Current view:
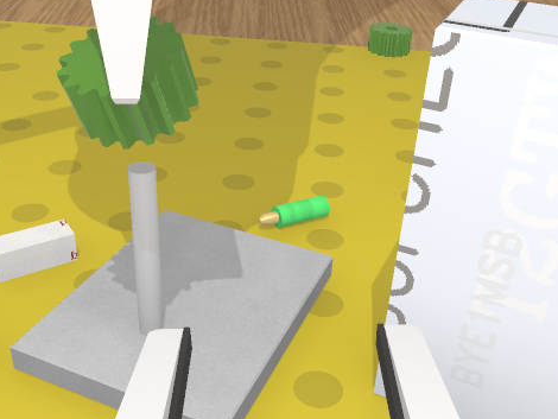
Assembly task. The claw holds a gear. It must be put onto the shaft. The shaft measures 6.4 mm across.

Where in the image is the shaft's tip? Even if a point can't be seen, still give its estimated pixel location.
[141, 167]
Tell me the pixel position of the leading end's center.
[140, 106]
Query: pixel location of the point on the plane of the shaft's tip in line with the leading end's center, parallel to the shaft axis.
[144, 173]
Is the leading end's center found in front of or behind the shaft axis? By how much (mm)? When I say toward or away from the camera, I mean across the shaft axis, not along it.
In front, 2.9 mm
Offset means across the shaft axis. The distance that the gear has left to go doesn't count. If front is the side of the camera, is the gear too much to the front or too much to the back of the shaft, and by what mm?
Too much to the front, 2.9 mm.
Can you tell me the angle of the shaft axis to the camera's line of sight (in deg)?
62°
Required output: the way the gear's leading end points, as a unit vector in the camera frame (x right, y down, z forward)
[0.17, 0.64, 0.75]
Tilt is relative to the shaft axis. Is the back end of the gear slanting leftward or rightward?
It slants leftward.
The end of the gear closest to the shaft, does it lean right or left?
It leans right.
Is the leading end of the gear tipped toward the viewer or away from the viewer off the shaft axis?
Away
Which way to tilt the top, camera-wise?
Away from the camera.
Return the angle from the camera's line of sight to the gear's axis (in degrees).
52°
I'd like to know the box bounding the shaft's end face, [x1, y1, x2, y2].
[127, 161, 155, 174]
